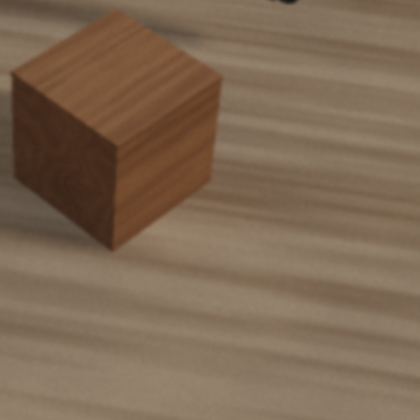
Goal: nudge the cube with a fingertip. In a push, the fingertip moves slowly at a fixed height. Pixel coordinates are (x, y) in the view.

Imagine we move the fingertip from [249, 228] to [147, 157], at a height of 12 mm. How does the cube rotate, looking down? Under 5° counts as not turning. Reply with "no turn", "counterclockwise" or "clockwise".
no turn
